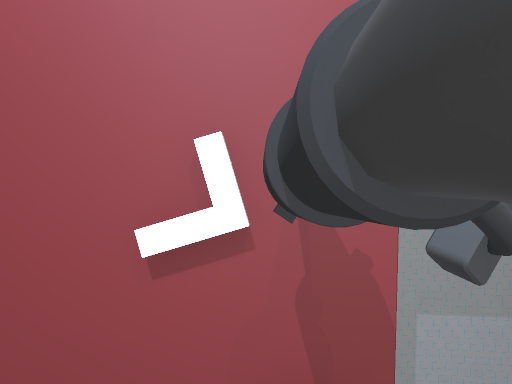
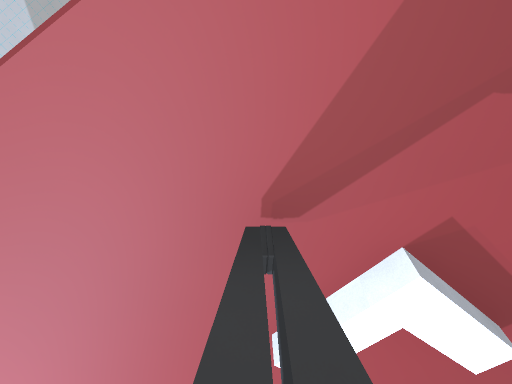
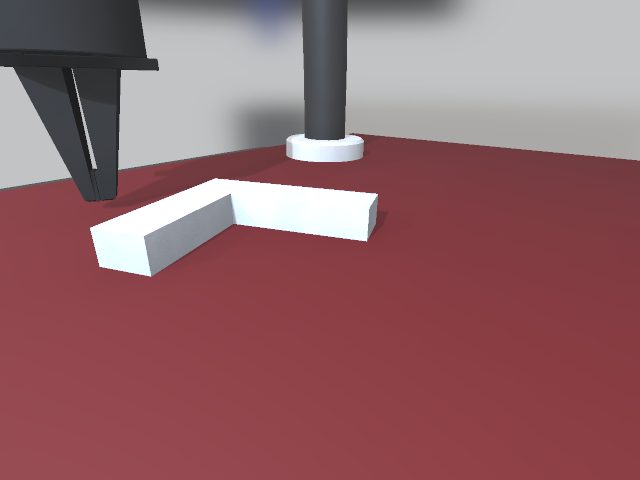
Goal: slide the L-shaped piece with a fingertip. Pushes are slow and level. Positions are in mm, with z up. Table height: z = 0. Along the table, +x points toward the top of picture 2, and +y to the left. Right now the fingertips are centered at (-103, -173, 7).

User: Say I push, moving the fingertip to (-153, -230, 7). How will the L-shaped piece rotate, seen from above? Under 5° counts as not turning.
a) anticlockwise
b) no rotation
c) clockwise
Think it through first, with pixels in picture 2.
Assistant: The push goes from (264, 233) to (370, 303).
In picture 2, it goes mostly right.
The center of mass is at (399, 323). Projected to the push's height, it's at (397, 319).
The push's line passes through the center of mass.
Pushing right, through the center of mass, slides it with almost no turn.
Answer: b
